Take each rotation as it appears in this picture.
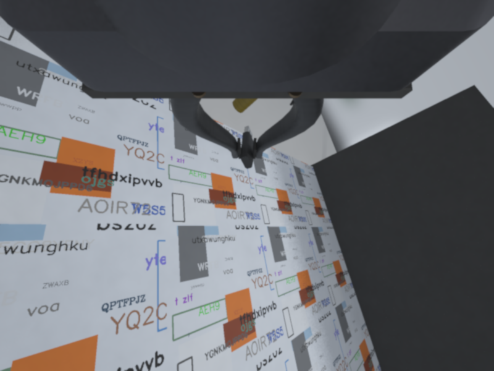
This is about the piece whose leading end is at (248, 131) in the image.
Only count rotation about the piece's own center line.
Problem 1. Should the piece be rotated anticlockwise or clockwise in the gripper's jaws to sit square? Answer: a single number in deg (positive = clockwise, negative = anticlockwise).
21
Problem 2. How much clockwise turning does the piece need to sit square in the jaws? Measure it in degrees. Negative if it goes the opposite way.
21
